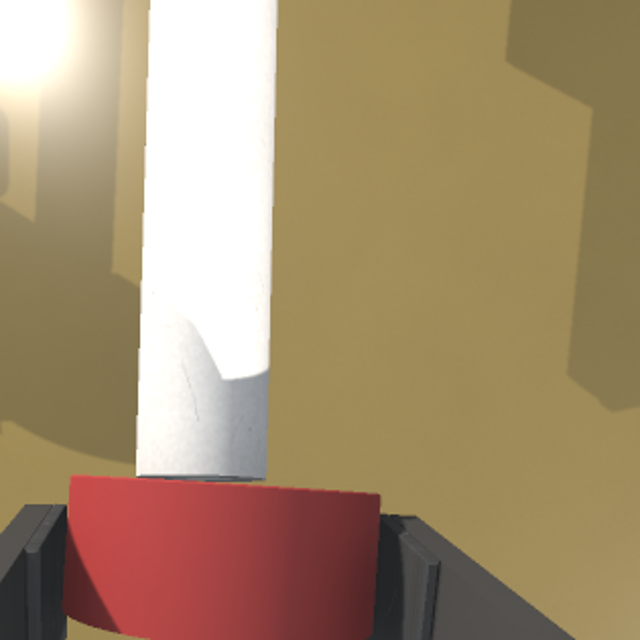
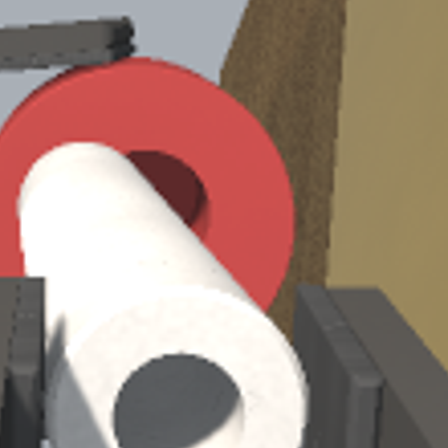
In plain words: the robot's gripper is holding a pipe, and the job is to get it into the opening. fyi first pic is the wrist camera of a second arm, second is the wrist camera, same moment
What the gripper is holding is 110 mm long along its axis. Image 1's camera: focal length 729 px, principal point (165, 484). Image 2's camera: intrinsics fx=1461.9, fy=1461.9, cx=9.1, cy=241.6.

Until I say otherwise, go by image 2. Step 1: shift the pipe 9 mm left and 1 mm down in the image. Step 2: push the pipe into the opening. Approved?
No. That move goes the wrong way. Tilt the pipe's tail end 2.2° down in the image, pivoting on its tip. Shift the pipe 9 mm right and 1 mm down in the image. Then guide it straight in.
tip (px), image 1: (200, 478)
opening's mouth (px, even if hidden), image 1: (211, 483)
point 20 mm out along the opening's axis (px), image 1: (219, 356)
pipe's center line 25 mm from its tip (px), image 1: (205, 306)
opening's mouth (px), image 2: (144, 214)
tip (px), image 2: (83, 206)
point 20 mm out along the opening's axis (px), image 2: (154, 241)
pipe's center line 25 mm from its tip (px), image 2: (95, 233)
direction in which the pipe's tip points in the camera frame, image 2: [-0.01, -0.16, 0.99]
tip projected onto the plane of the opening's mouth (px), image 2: (83, 206)
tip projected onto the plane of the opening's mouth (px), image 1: (200, 482)

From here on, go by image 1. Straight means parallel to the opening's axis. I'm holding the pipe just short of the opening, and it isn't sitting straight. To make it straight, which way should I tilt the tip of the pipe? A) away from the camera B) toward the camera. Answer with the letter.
A

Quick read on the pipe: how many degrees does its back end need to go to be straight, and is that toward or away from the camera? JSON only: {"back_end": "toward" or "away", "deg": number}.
{"back_end": "toward", "deg": 2.0}
